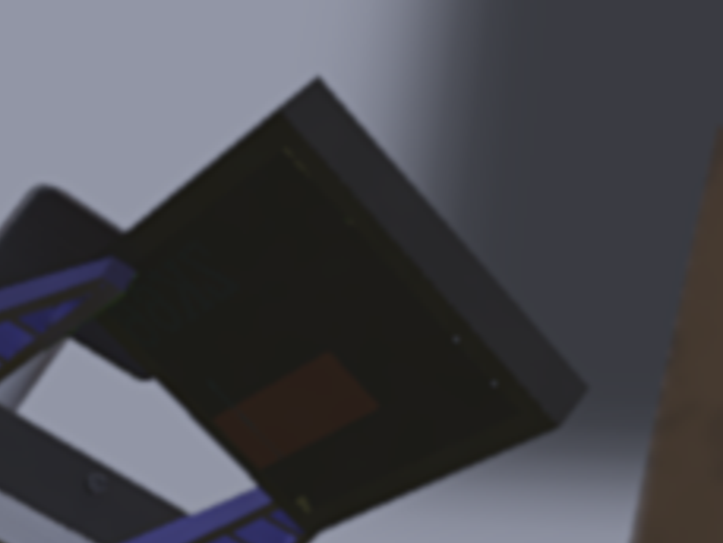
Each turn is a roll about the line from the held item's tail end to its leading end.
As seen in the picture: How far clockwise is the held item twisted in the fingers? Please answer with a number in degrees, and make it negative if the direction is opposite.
16
